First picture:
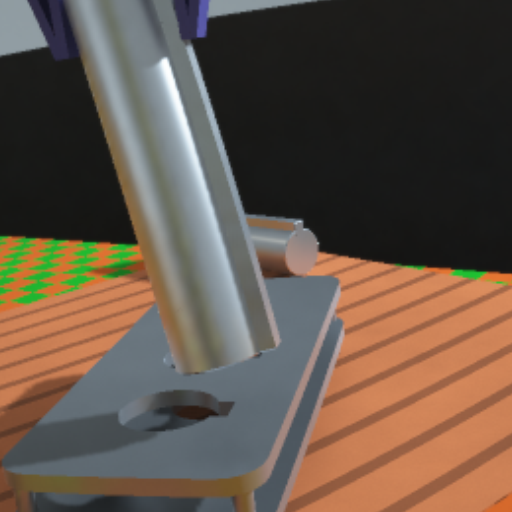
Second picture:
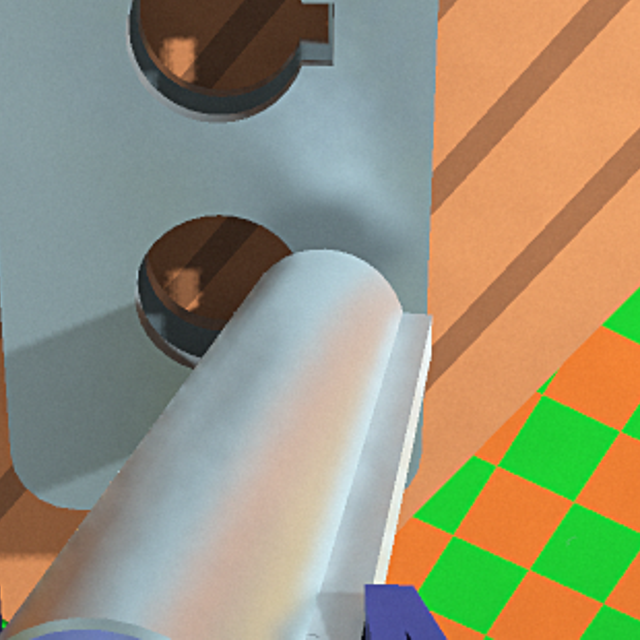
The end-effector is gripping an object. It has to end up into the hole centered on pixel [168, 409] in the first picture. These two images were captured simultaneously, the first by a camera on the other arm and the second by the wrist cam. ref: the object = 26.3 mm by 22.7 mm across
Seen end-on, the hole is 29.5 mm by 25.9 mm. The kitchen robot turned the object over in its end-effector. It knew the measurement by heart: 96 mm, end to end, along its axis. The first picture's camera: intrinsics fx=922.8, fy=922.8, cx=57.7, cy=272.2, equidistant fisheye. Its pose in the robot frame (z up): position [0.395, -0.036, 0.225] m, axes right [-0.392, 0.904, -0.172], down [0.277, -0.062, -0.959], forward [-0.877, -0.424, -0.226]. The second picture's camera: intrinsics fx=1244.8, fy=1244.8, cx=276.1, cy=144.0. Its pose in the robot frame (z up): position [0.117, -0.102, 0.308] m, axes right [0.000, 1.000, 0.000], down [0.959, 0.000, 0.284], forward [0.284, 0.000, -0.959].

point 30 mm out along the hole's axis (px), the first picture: (151, 296)
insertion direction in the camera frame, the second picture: [0.00, -0.28, 0.96]
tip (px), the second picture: (324, 326)
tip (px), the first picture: (221, 359)
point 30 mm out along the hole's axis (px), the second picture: (210, 390)
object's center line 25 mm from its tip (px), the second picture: (293, 390)
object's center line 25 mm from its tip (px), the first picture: (192, 261)
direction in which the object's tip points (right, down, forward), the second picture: [0.19, -0.17, 0.97]
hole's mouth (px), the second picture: (220, 296)

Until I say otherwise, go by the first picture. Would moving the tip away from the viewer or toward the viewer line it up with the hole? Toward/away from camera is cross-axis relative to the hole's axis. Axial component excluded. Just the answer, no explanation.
away

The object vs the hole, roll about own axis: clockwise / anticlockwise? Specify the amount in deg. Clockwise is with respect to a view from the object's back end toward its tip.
0°

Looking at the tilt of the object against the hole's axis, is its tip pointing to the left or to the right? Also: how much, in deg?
8° right

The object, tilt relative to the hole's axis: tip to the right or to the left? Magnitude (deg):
8° right

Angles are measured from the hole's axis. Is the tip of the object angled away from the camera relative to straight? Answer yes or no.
no

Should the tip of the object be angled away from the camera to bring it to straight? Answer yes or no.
yes
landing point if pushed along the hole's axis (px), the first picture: (227, 407)
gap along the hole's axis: 12.7 mm
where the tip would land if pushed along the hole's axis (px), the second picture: (321, 290)
